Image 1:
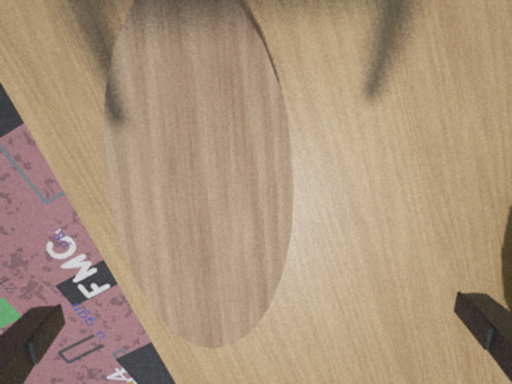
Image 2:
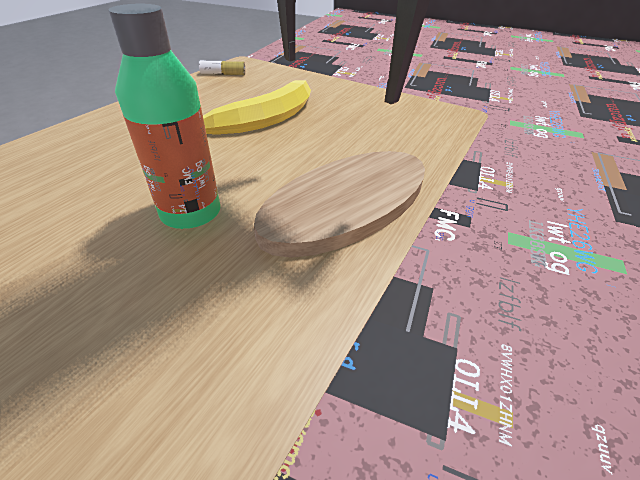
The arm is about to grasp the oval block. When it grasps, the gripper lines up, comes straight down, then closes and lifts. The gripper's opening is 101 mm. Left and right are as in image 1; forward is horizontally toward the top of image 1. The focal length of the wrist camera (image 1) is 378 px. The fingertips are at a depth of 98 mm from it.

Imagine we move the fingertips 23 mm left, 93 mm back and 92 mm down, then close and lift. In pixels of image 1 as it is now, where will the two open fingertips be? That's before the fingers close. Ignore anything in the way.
[125, 344] and [302, 339]

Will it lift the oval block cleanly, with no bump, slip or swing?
No.
